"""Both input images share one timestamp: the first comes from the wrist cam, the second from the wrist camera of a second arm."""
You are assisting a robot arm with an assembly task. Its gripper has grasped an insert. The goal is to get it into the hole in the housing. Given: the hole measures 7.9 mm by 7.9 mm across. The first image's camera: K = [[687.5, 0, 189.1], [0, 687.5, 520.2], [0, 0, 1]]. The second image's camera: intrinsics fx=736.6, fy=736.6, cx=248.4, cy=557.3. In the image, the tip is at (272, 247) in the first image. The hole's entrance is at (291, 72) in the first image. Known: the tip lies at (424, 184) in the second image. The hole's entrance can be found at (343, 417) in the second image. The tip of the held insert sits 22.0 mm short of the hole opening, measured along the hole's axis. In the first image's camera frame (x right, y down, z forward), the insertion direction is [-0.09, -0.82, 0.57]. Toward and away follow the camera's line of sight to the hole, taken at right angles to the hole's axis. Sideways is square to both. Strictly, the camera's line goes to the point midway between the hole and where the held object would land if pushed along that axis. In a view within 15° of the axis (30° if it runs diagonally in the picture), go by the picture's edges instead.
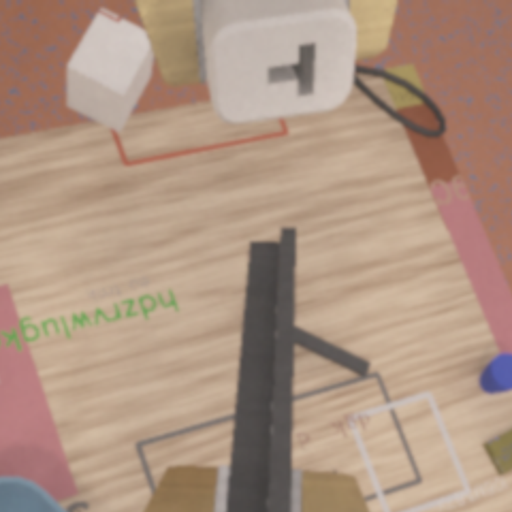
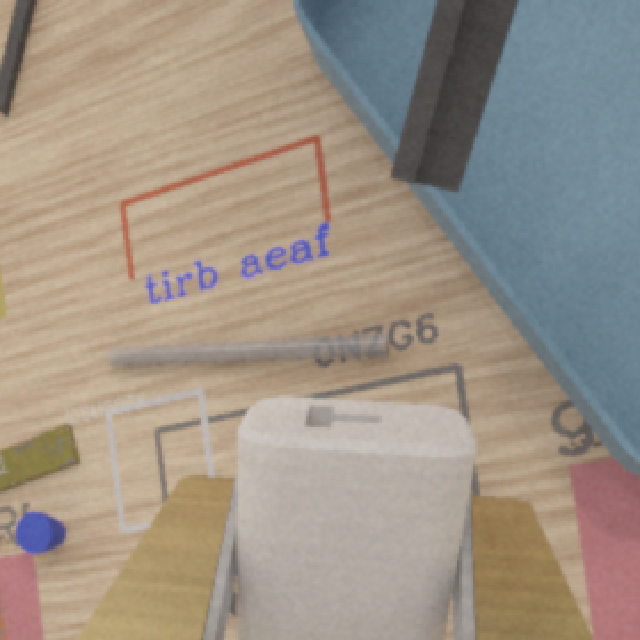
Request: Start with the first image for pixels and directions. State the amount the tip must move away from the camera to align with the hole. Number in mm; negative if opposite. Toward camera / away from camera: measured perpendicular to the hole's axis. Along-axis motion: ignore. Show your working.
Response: The first image: tip at (272, 247), hole at (291, 72)
The second image: tip at (424, 184), hole at (343, 417)
Let g be the gap along the axis, d the offset away from the first image's camera, and s the offset to the right in the first image
s ≈ -11.7 mm
In the first image it looks 21.5 mm out along the axis: 0.42 g + 0.9 d + 0.09 s = 21.5
In the second image it looks 26.2 mm out along the axis: 0.96 g + 0.28 d - 0.09 s = 26.2
Solving: g = 21.9 mm, d = 14.9 mm
Answer: -14.9
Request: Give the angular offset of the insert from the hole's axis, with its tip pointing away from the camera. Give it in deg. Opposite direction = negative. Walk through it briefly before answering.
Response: Tip at (272, 247)
50 mm back along its center line: (260, 469)
If it were straight, that would be at (333, 474)
The difference has a component of 22.1 px nearer to the camera
At about 4.76 px/mm, that's 22.1 / 4.76 = 4.6 mm
Its back end leans asin(4.6 / 50) = 5° that way, so its tip points further from the camera
Answer: 5
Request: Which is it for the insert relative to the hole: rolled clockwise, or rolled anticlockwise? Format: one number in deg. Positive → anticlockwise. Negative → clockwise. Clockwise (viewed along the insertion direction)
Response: -3
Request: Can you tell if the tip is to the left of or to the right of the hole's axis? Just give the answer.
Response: Left
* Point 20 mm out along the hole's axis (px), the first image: (314, 130)
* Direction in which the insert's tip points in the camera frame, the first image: [0.10, -0.80, 0.59]
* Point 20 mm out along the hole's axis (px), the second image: (359, 211)
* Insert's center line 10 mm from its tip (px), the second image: (454, 80)
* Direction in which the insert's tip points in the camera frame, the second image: [-0.19, 0.83, 0.52]
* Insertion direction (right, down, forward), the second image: [-0.01, 0.88, 0.47]
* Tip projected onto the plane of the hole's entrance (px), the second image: (402, 379)
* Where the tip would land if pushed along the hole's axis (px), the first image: (253, 179)
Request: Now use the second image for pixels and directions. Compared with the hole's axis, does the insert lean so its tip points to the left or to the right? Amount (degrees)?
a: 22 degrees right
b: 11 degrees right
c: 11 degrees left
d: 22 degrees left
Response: c
